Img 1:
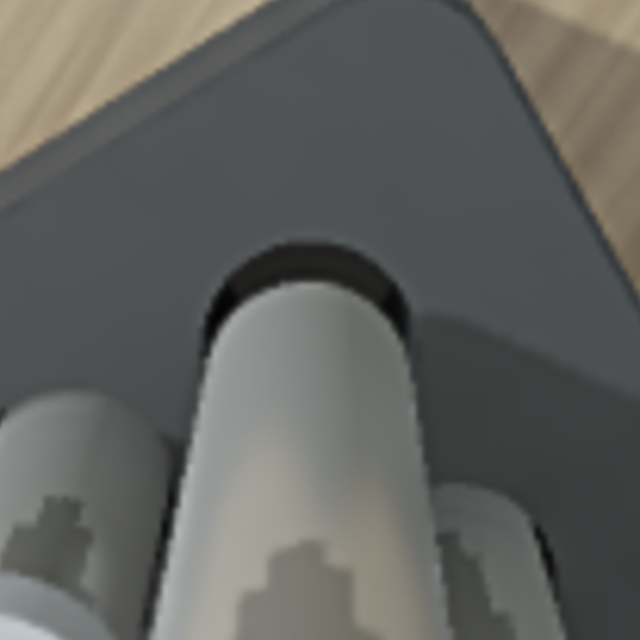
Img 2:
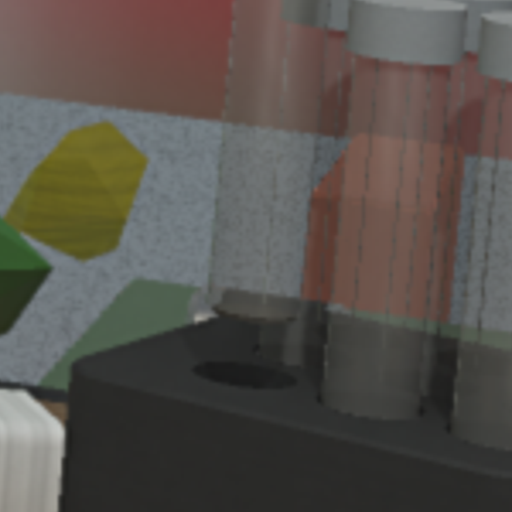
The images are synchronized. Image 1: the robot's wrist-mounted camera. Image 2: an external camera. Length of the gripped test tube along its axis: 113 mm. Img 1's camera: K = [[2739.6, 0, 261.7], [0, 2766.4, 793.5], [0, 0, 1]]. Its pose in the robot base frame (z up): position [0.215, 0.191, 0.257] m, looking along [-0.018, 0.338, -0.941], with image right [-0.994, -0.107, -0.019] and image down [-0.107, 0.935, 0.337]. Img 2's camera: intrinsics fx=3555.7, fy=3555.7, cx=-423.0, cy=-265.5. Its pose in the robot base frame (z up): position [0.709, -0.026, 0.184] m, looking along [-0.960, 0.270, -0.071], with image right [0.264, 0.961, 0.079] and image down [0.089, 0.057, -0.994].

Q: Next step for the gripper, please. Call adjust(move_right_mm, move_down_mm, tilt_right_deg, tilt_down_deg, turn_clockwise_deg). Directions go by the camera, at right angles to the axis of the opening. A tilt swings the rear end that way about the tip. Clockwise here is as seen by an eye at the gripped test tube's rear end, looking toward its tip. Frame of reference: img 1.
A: adjust(0.1, -0.4, 0, 0, 0)
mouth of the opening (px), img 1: (309, 351)
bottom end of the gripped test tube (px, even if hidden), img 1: (308, 383)
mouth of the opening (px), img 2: (244, 375)
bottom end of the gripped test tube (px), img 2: (252, 313)
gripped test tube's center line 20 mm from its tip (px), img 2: (264, 187)
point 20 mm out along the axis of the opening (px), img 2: (256, 249)
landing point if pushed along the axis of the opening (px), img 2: (247, 375)
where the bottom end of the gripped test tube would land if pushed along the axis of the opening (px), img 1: (308, 357)
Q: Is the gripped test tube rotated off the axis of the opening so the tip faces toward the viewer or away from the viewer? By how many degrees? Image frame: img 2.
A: 0.1 degrees away
